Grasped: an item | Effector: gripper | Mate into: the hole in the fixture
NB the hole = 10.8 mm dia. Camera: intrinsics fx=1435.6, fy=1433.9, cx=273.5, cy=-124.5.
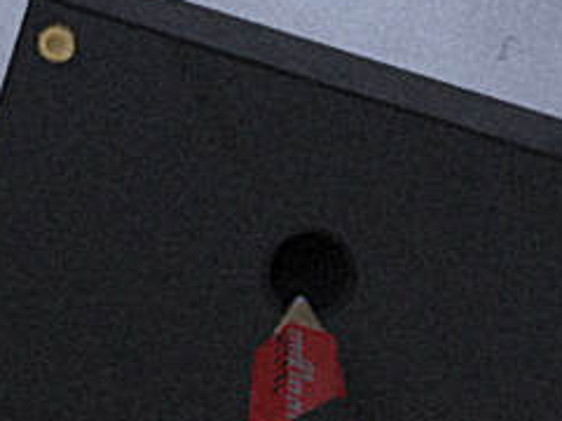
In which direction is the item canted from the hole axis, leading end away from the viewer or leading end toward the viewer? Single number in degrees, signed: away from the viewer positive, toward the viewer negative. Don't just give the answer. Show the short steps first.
If it were straight, the item would be seen about 17° from end-on
It's seen about 18° from end-on
Its tail end leans 18 - 17 = 1° away from the viewer, so its leading end points toward the viewer
Final answer: -1
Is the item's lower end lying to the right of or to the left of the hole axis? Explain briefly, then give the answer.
Leading end at [300, 300], hole at [309, 274]
Gap along the axis ≈ 8.7 mm
Pushed straight in, it lands at [299, 280]
Its miss has a component of 10.3 px to the left
Scale that way ≈ 7.57 px/mm
Offset = 10.3 / 7.57 = 1.4 mm
Final answer: Left
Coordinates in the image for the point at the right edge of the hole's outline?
[349, 271]
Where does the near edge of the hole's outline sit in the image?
[306, 233]
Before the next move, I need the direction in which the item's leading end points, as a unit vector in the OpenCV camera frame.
[0.02, -0.03, 1.00]
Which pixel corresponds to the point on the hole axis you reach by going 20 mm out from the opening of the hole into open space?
[313, 321]
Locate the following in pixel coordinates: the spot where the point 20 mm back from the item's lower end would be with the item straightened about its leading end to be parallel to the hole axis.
[303, 353]
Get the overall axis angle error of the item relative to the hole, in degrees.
2
